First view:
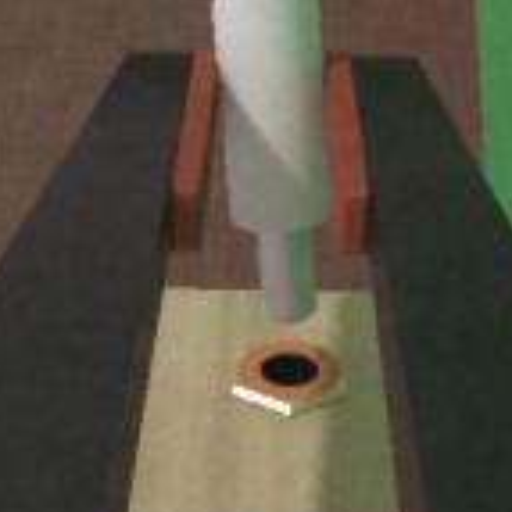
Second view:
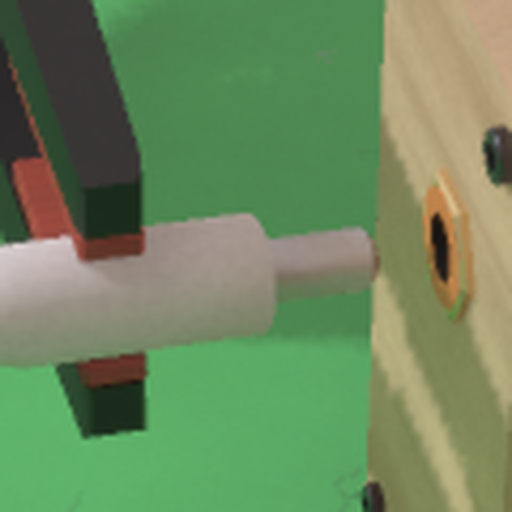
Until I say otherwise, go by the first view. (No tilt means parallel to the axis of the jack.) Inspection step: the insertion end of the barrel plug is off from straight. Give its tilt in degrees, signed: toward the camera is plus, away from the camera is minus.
7°
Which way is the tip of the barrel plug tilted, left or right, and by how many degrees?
Right, 6 degrees
